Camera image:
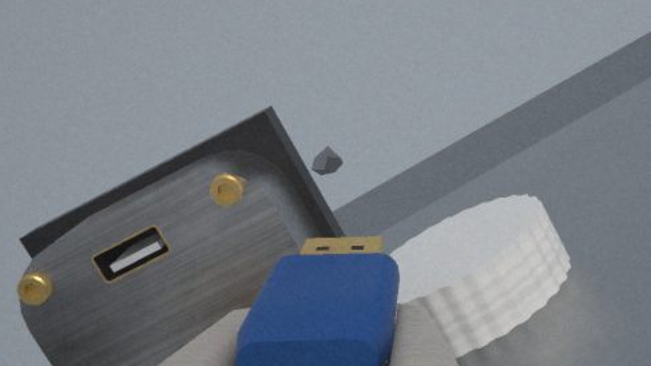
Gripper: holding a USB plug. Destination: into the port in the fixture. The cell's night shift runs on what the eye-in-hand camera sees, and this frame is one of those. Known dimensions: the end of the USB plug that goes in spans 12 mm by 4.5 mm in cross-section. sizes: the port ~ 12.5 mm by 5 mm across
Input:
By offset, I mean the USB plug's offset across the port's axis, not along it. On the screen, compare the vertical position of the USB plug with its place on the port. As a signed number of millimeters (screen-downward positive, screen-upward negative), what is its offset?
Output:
-5 mm
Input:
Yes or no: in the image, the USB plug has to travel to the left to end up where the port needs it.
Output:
Yes
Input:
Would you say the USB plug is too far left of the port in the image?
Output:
No
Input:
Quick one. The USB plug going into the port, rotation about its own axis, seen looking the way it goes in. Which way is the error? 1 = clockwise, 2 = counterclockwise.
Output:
1
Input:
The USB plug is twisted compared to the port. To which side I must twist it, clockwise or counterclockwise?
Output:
Counterclockwise
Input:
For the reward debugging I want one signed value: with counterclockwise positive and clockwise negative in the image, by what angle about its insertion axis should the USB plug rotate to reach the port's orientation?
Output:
26°
